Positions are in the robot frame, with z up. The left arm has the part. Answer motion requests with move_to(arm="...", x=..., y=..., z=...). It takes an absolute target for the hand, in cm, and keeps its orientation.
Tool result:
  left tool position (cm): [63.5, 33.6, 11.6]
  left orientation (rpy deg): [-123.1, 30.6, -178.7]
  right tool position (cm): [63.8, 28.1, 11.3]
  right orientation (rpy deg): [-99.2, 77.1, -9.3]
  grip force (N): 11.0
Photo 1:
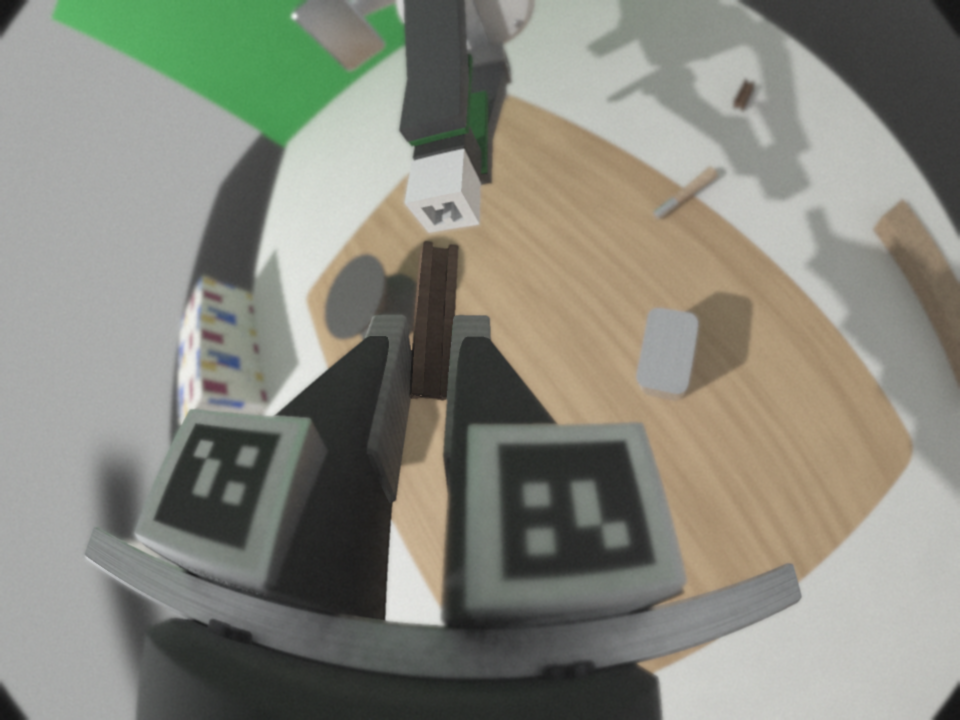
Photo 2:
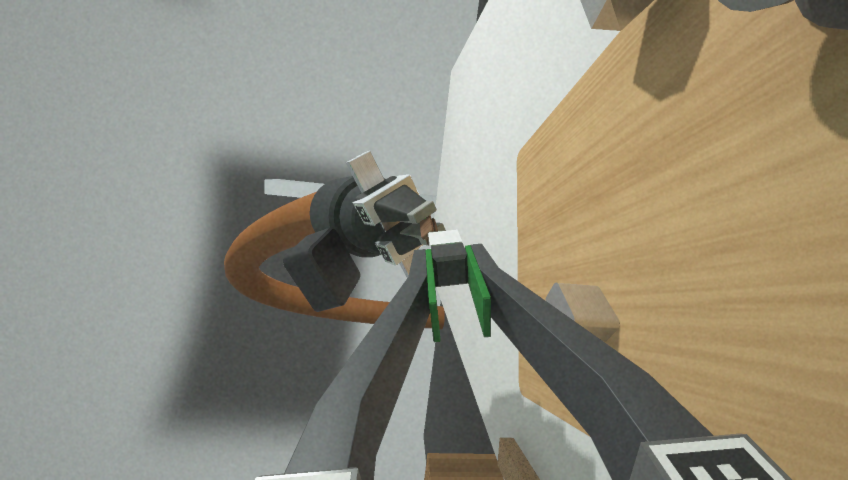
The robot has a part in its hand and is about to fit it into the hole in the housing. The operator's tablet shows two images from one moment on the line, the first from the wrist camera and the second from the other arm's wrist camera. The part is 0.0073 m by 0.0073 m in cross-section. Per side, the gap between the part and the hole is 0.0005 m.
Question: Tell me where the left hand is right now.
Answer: [63.5, 33.6, 11.6]
